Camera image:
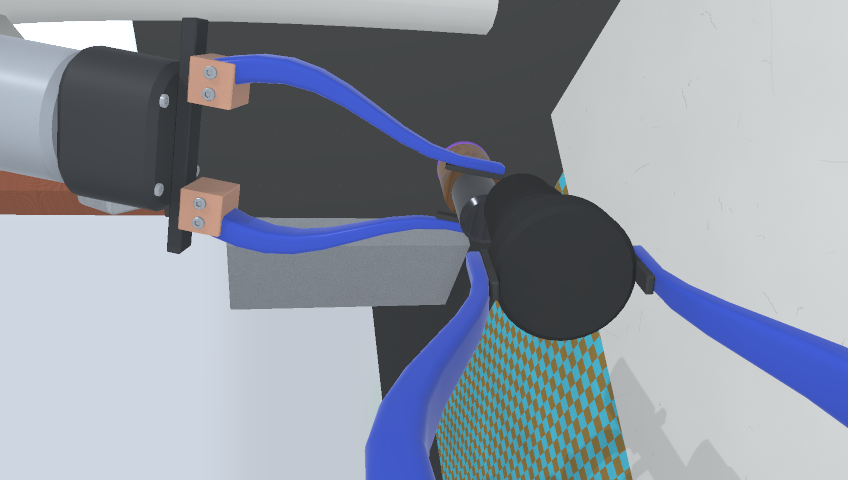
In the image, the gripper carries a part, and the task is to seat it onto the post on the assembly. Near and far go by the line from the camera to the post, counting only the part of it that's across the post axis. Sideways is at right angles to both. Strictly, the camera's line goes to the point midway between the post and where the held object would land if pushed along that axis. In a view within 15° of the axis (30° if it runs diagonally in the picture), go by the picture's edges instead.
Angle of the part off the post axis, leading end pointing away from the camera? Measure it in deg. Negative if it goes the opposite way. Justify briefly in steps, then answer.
Leading end at x=520, y=209
50 mm back along its center line: x=551, y=254
If it were straight, that would be at x=551, y=260
The difference has a component of 5.2 px closer to the camera
At about 3.31 px/mm, that's 5.2 / 3.31 = 1.6 mm
Its rear end leans asin(1.6 / 50) = 2° that way, so its leading end points farther from the camera
Answer: 2
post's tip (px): x=485, y=220
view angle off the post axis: 19°
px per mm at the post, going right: 2.9
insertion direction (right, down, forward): [-0.04, -0.33, 0.94]
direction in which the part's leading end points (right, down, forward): [-0.04, -0.29, 0.96]
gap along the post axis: 1.9 mm
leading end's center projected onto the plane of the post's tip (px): x=519, y=207
